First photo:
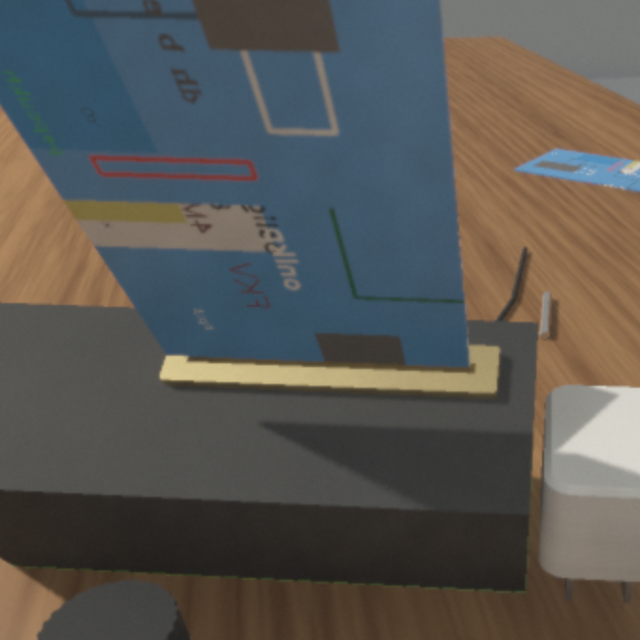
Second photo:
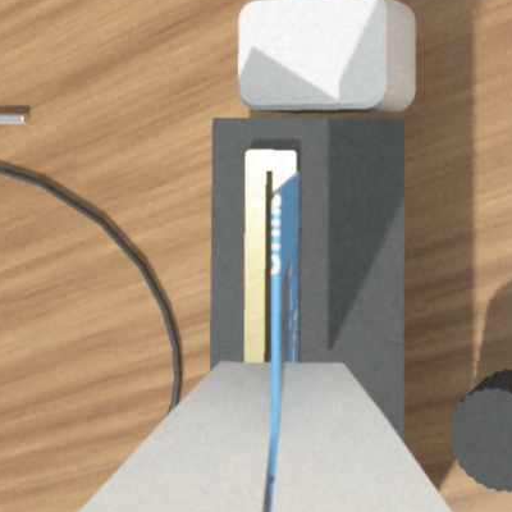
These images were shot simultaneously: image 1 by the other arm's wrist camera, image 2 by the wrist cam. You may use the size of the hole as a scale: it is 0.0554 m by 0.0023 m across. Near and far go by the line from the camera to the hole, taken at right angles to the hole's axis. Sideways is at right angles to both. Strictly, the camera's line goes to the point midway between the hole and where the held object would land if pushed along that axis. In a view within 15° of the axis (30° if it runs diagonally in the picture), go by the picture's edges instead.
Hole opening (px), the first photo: (330,362)
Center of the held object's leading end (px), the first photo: (317,360)
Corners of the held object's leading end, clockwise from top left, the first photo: (176,352), (462,363), (462,367), (175,356)
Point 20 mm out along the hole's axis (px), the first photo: (303,286)
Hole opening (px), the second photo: (269,297)
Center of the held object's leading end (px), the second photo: (296,301)
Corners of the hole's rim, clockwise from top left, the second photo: (265,170), (276,170), (274,425), (263,425)
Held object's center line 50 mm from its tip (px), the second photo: (286,358)
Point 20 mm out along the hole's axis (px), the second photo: (263,314)
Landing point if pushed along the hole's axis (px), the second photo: (297,294)
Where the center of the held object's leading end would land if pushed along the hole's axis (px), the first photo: (328,388)
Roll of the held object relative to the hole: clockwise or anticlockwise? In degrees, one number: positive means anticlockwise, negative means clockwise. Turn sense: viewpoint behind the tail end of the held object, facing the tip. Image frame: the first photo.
0
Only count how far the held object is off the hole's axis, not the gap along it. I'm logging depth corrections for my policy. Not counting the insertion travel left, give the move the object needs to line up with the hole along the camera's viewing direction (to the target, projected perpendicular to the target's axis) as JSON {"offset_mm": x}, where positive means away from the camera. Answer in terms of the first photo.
{"offset_mm": 5.7}
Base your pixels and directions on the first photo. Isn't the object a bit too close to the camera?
Yes
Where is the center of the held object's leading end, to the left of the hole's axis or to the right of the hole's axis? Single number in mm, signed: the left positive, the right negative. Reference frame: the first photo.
2.0
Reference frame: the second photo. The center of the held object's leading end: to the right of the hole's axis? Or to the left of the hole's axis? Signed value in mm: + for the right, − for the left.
6.0
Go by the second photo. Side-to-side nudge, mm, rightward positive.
-6.0 mm
